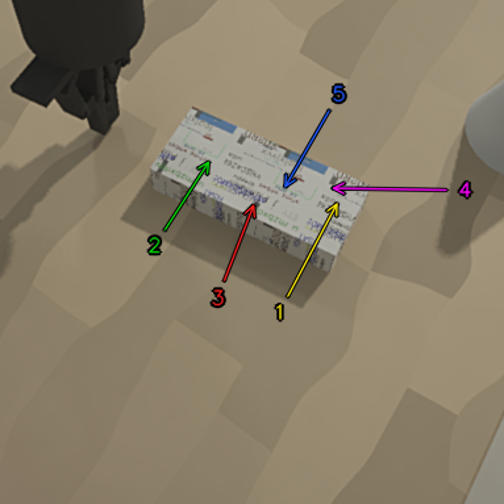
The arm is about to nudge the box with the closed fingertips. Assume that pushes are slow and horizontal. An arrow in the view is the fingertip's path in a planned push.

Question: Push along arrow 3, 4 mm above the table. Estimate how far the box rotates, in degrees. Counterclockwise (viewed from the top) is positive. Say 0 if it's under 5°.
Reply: 0

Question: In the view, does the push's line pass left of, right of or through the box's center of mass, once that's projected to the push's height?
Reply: Through it

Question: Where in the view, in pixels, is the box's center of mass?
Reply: (259, 187)

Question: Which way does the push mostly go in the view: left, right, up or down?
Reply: up

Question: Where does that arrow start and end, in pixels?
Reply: From (224, 280) to (253, 205)
